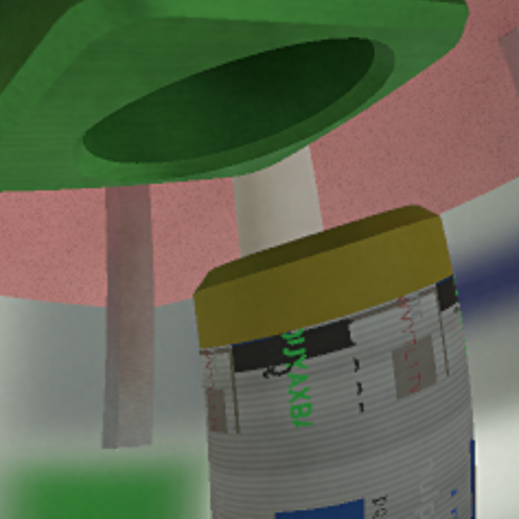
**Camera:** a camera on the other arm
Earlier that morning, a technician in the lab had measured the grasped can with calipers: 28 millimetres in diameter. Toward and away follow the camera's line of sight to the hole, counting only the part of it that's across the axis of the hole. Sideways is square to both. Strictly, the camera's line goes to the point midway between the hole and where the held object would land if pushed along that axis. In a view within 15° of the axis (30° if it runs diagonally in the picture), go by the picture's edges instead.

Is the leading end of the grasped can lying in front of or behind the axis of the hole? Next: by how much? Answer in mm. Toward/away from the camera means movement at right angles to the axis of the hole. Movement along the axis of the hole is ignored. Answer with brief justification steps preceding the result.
Leading end at (314, 243), hole at (236, 125)
Gap along the axis ≈ 13.9 mm
Pushed straight in, it lands at (285, 122)
Its miss has a component of 12.8 px away from the viewer
Scale that way ≈ 2.41 px/mm
Offset = 12.8 / 2.41 = 5.3 mm
=> behind, 5.3 mm
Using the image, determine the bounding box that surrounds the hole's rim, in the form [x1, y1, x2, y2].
[85, 48, 380, 177]
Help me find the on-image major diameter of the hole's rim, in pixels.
308 px
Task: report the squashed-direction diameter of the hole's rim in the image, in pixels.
89 px
